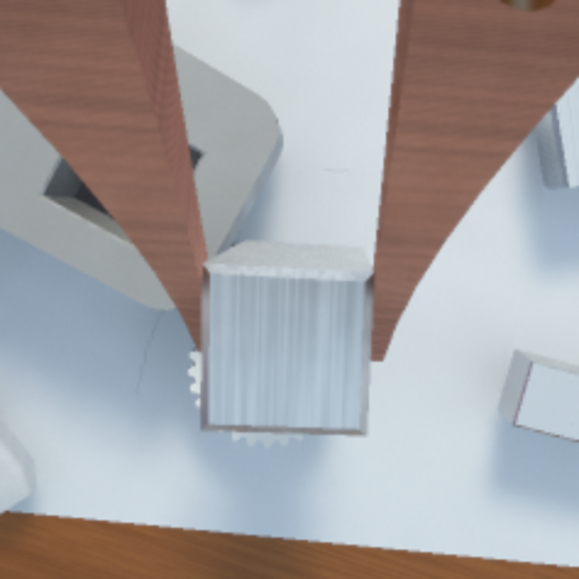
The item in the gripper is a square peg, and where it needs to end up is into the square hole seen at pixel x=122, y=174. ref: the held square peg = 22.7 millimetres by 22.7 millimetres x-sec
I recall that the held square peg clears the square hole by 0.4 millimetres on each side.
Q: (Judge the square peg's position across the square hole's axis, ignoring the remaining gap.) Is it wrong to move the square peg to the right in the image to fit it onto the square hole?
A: Yes
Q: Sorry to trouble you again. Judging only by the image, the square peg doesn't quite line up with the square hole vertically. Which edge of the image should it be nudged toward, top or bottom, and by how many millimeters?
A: Top, 24.9 mm
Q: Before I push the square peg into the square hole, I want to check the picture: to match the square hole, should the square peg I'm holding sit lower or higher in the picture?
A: higher
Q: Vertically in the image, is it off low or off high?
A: Low
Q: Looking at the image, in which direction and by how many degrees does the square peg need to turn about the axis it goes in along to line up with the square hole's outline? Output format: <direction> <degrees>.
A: clockwise 26.8
